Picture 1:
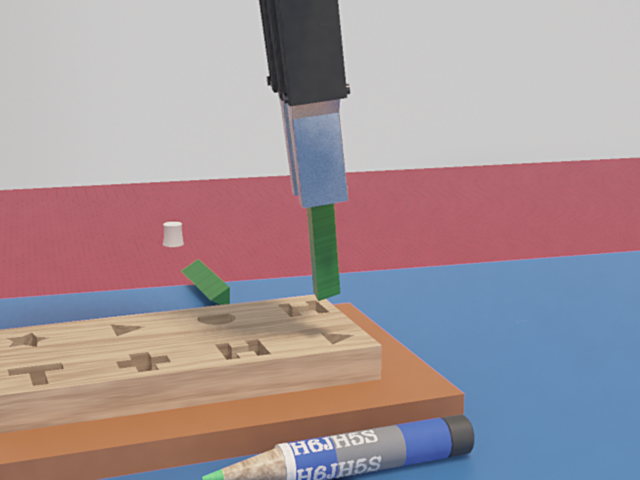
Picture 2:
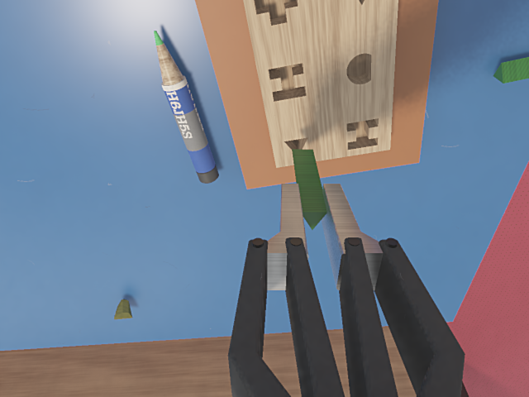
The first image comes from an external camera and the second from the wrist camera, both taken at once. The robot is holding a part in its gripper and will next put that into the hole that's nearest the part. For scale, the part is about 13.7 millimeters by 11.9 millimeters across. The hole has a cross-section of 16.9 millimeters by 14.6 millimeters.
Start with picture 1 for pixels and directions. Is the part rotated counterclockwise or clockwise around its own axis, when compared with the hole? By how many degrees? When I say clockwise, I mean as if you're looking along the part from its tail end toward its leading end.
10 degrees clockwise
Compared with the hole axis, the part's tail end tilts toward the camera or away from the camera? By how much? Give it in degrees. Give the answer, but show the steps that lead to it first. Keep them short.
If it were straight, the part would be seen about 72° from end-on
It's seen about 70° from end-on
Its tail end leans 72 - 70 = 2° toward the camera, so its leading end points away from the camera
Answer: 2 degrees toward
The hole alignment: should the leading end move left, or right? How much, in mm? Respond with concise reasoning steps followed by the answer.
Leading end at [324, 295], hole at [335, 337]
Gap along the axis ≈ 20.4 mm
Pushed straight in, it lands at [323, 337]
Its miss has a component of 12.0 px left
Scale that way ≈ 2.13 px/mm
Offset = 12.0 / 2.13 = 5.6 mm
Answer: 5.6 mm right
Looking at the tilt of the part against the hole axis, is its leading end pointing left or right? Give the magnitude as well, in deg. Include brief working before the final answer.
Leading end at [324, 295]
30 mm back along its center line: [319, 234]
If it were straight, that would be at [324, 233]
The difference has a component of 4.9 px left
At about 2.18 px/mm, that's 4.9 / 2.18 = 2.2 mm
Its tail end leans asin(2.2 / 30) = 4° that way, so its leading end points right
Answer: 4 degrees right
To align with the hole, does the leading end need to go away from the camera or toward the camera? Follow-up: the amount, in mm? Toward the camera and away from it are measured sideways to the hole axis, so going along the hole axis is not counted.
0.3 mm toward
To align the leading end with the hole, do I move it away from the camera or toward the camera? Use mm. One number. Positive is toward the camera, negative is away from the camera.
0.3
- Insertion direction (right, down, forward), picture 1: [0.00, 0.97, 0.26]
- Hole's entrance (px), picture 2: [296, 145]
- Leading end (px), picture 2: [302, 154]
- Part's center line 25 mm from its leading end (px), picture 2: [305, 175]
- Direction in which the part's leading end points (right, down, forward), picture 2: [-0.01, -0.58, 0.82]
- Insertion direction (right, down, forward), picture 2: [-0.02, -0.64, 0.77]
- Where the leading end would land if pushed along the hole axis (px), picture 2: [299, 138]
